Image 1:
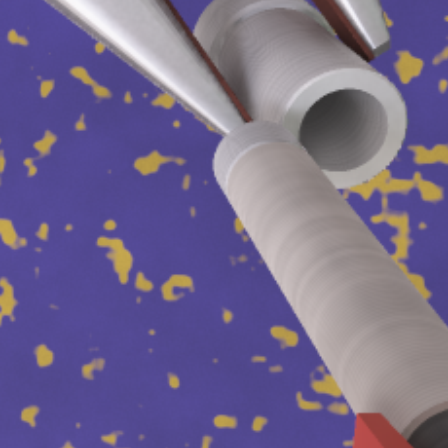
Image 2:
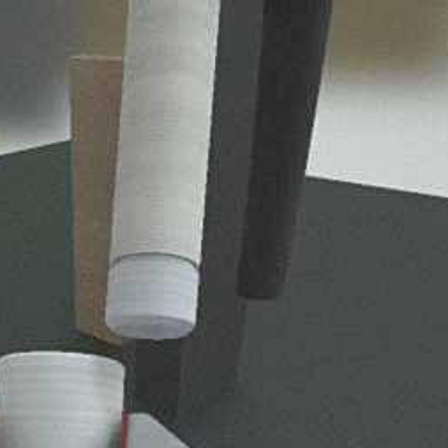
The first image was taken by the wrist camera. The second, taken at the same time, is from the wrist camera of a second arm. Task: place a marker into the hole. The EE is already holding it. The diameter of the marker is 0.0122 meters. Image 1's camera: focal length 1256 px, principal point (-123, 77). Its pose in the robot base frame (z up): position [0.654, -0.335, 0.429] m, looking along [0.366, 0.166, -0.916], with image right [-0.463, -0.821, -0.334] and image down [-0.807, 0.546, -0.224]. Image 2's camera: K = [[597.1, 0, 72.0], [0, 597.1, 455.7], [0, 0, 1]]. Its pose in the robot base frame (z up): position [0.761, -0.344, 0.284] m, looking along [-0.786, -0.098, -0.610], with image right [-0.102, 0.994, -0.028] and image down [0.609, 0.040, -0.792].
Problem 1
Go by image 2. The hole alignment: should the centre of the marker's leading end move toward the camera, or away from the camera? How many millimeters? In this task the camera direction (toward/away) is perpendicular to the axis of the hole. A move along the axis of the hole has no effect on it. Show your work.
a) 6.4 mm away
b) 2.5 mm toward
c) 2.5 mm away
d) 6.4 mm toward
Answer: Image 2: leading end at (148, 332), hole at (61, 364)
Image 1: leading end at (255, 158), hole at (343, 130)
Let g be the gap along the axis, d the offset away from image 2's camera, and s the offset to the right in image 2
s ≈ 12.3 mm
In image 2 it looks 4.9 mm out along the axis: 0.98 g - 0.17 d + 0.01 s = 4.9
In image 1 it looks -5.1 mm out along the axis: 0.51 g + 0.85 d - 0.13 s = -5.1
Solving: g = 3.8 mm, d = -6.4 mm
Final answer: a
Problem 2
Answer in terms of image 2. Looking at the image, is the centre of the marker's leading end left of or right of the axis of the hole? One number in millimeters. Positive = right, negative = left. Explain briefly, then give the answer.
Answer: Leading end at (148, 332), hole at (61, 364)
Gap along the axis ≈ 3.7 mm
Pushed straight in, it lands at (147, 358)
Its miss has a component of 86.4 px right
Scale that way ≈ 7.02 px/mm
Offset = 86.4 / 7.02 = 12.3 mm
Final answer: 12.3
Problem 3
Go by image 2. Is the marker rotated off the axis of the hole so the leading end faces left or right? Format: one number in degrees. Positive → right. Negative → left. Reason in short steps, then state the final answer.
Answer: Leading end at (148, 332)
30 mm back along its center line: (165, 111)
If it were straight, that would be at (157, 116)
The difference has a component of 7.2 px right
At about 7.33 px/mm, that's 7.2 / 7.33 = 1.0 mm
Its rear end leans asin(1.0 / 30) = 2° that way, so its leading end points left
Final answer: -2
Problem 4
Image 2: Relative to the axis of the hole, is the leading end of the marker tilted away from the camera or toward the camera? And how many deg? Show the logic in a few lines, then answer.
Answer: Leading end at (148, 332)
30 mm back along its center line: (165, 111)
If it were straight, that would be at (157, 116)
The difference has a component of 5.0 px toward the camera
At about 4.42 px/mm, that's 5.0 / 4.42 = 1.1 mm
Its rear end leans asin(1.1 / 30) = 2° that way, so its leading end points away from the camera
Final answer: Away, 2°
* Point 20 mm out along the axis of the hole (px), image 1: (403, 189)
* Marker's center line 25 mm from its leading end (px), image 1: (310, 238)
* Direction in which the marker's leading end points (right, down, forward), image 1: [0.02, -0.33, 0.95]
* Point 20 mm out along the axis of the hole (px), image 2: (66, 230)
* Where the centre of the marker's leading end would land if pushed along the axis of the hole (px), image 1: (247, 148)
